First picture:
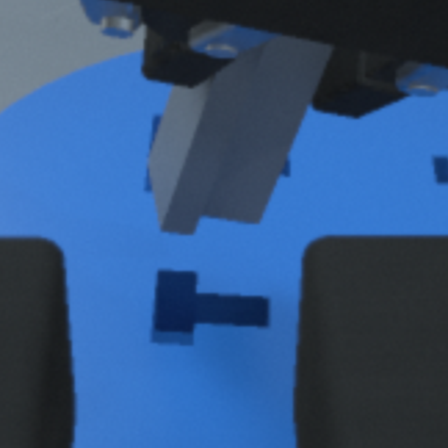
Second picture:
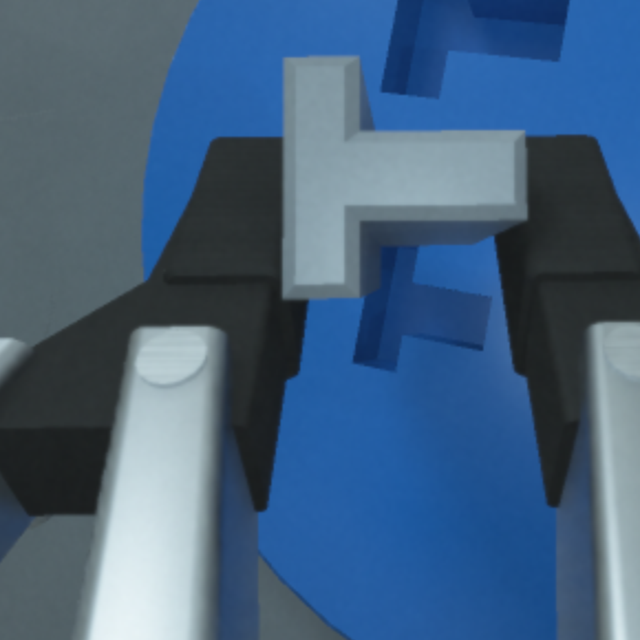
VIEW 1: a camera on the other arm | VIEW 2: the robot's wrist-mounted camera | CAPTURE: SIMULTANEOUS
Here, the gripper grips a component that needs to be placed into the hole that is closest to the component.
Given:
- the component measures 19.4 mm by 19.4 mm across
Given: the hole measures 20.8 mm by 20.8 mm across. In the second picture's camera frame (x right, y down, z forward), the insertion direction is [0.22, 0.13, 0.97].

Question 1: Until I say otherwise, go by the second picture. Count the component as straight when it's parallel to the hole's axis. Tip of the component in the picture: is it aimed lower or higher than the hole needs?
higher
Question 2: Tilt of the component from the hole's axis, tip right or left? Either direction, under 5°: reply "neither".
Left
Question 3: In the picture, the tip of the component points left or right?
left
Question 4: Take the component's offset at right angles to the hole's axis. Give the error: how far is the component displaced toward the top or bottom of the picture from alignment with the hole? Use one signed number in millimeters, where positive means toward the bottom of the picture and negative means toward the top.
-13 mm
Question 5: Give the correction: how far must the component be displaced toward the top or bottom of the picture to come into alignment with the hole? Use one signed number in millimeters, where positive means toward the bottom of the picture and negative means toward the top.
+13 mm
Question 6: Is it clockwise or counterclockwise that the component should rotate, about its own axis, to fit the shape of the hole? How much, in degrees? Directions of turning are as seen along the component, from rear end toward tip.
11° clockwise
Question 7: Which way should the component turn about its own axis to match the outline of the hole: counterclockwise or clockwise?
Clockwise
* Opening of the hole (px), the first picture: [211, 308]
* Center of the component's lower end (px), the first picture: [203, 208]
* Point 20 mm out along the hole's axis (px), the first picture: [218, 216]
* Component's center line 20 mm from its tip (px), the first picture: [238, 116]
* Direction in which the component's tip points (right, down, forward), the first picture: [-0.30, 0.69, 0.66]
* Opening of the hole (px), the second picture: [424, 311]
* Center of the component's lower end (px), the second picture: [405, 221]
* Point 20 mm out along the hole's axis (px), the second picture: [392, 310]
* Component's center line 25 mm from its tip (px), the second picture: [405, 205]
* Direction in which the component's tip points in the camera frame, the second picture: [-0.02, 0.08, 1.00]
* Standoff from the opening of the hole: 12 mm
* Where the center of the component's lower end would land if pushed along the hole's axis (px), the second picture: [423, 231]
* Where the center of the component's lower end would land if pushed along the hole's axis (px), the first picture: [200, 263]
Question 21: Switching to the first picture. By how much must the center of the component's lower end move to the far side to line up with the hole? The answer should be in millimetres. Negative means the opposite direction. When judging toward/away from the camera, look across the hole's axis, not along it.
-13
